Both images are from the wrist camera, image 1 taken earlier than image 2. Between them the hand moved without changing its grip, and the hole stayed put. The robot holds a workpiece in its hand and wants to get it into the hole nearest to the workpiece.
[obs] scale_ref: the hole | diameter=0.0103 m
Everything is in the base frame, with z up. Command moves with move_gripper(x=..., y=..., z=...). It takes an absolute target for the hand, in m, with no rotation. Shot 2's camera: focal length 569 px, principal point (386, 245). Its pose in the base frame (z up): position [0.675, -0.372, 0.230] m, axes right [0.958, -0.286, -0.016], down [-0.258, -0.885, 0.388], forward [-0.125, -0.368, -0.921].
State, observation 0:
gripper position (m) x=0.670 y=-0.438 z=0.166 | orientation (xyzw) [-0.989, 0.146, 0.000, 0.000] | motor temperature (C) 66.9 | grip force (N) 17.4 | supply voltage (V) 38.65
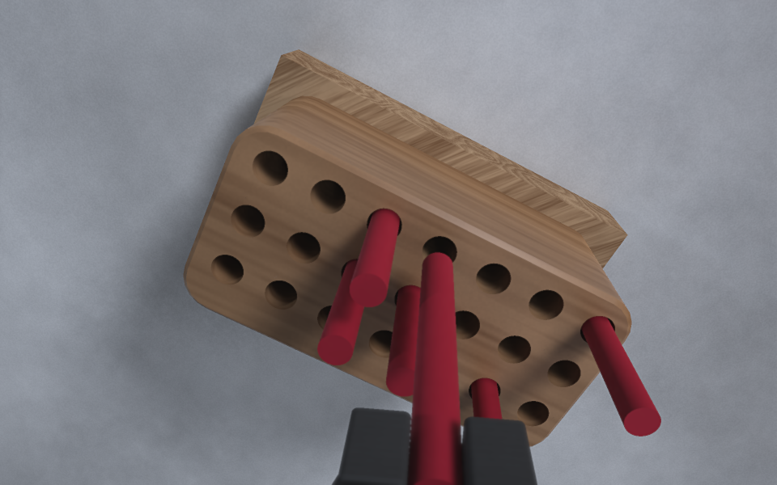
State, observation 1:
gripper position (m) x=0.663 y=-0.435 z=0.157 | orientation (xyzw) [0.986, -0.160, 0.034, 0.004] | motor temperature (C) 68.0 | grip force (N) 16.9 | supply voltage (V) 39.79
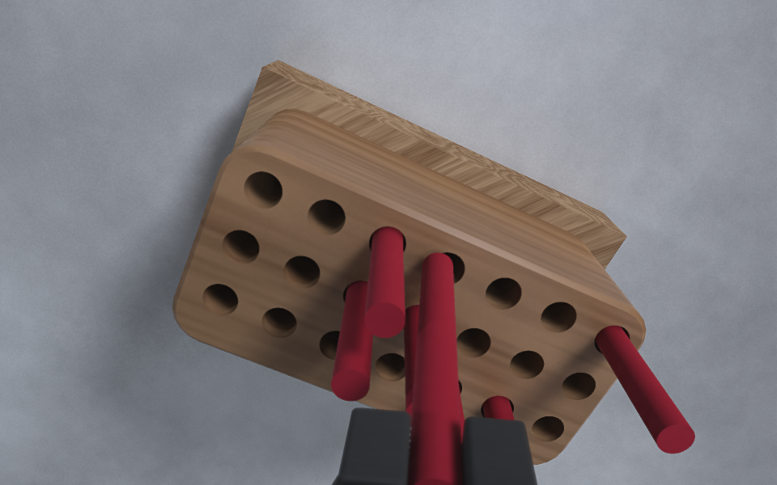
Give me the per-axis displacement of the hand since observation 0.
x=-0.007 y=0.003 z=-0.009

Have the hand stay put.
move_gripper(x=0.663, y=-0.435, z=0.157)
